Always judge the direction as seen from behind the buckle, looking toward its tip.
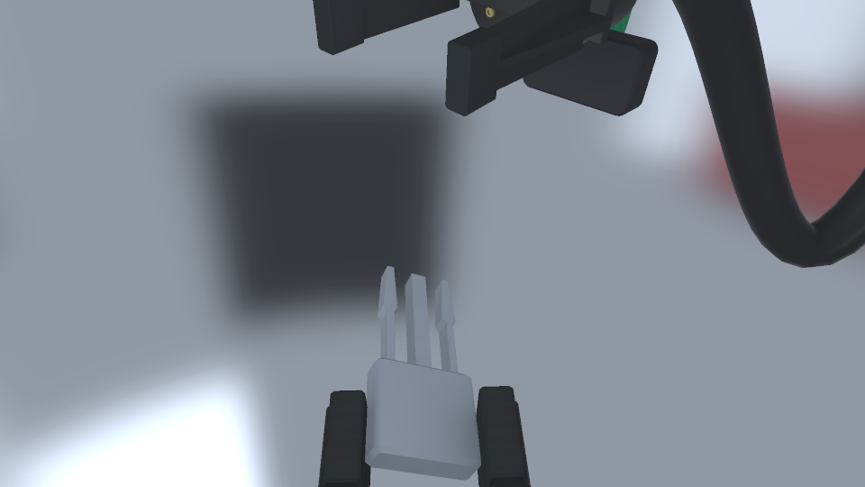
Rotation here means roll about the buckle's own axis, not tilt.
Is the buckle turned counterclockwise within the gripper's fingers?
No
